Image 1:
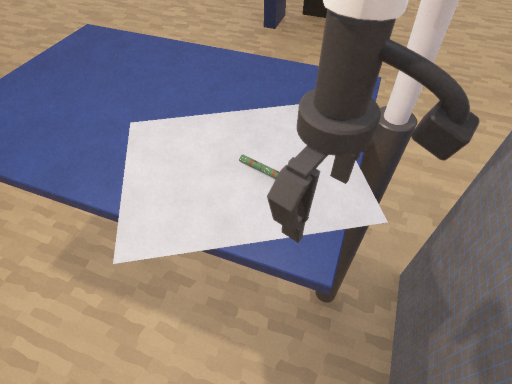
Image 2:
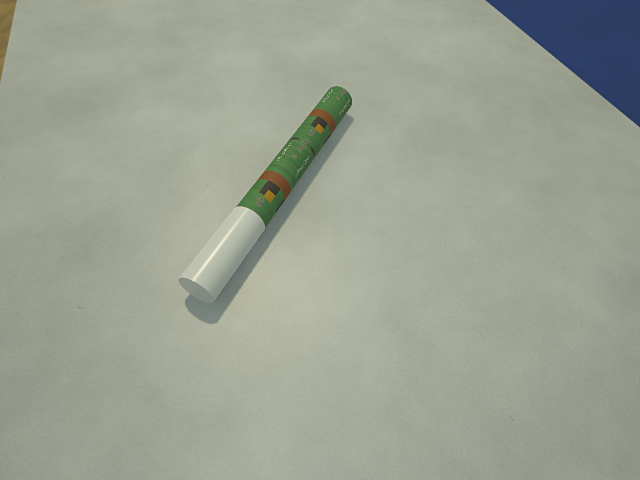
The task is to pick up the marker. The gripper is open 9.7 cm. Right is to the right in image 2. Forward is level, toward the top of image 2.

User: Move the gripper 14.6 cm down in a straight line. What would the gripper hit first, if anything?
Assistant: Nothing
